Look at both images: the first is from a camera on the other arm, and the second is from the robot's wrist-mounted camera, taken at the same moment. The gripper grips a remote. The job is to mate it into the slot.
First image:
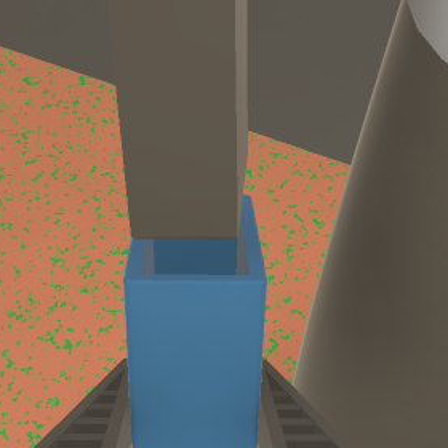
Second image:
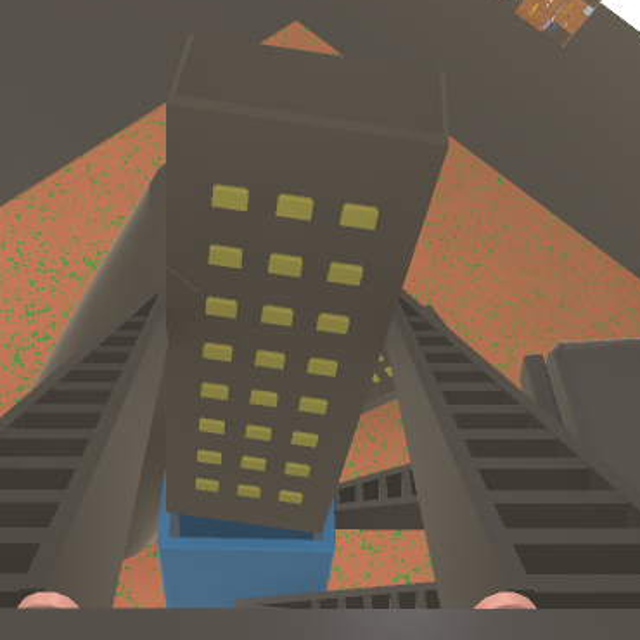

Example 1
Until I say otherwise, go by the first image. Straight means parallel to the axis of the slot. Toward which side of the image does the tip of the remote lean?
Right

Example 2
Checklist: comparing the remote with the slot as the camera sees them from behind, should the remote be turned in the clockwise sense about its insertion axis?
No

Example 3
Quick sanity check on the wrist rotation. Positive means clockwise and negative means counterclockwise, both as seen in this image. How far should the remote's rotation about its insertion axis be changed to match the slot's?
-6°

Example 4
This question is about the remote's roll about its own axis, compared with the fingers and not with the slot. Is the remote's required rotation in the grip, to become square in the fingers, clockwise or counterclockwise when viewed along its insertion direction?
Counterclockwise

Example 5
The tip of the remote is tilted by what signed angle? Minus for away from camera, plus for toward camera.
-4°

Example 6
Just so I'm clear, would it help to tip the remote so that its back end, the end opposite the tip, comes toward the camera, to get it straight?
No
